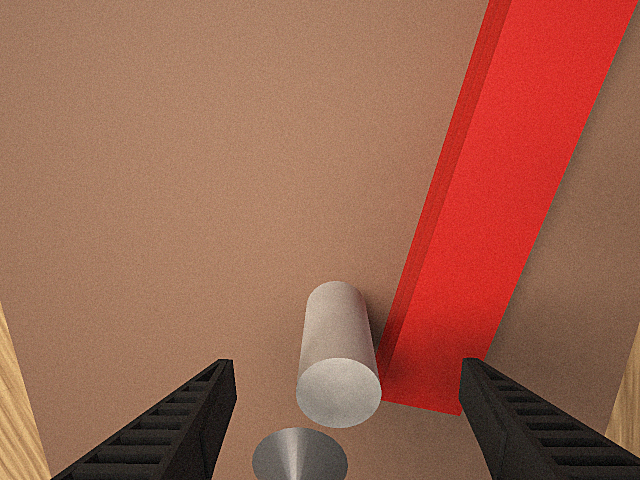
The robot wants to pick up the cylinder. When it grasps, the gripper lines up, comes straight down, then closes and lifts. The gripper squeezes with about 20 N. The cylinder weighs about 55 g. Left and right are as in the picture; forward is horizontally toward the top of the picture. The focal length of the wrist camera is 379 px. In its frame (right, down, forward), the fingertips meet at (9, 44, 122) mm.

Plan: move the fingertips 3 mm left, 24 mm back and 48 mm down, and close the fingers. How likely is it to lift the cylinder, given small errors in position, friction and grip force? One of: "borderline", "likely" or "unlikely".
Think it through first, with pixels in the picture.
Open fingertips: (256, 353) and (413, 352)
Their height above the table: 42 mm
Way in: clear.
The fingers overlap it by 27 mm from their tips.
Width at the pads: 32 mm
Once gripped, the pads press on it head-on.
Weight: about 55 g
Center of mass: (337, 343), 1 mm horizontally from the middle of where it's gripped
The pads can hold that.
Answer: likely

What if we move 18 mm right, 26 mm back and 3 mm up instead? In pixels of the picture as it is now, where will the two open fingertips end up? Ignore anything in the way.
(293, 451) and (510, 452)

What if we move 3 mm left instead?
(225, 378) and (449, 378)

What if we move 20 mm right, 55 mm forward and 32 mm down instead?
(301, 192) and (505, 188)

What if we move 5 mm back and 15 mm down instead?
(246, 362) and (444, 361)
